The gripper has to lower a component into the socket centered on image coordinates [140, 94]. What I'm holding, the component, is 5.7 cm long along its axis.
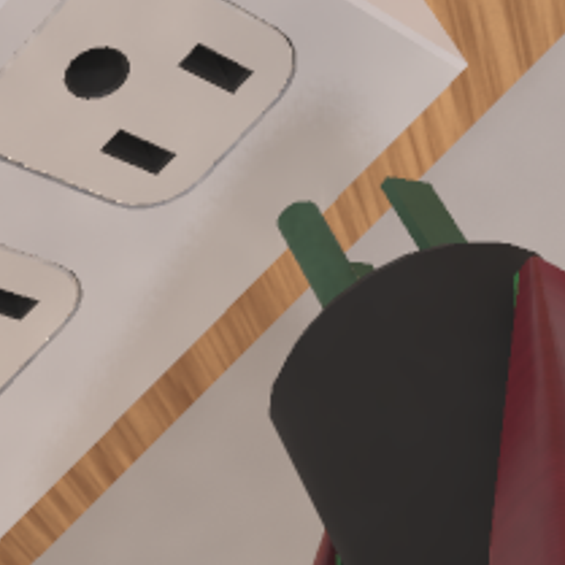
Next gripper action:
Turn the component 14° clockwise, as seen from its tail end. Shift the component 1.2 cm left and 2.0 cm toward the camera. Then slide it straight in.
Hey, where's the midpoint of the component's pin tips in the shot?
(338, 219)
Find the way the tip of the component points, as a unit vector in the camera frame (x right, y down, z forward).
[-0.45, -0.70, 0.56]
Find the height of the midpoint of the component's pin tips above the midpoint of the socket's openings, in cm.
1.1 cm
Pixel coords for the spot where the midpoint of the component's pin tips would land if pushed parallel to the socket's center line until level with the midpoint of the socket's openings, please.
(302, 154)
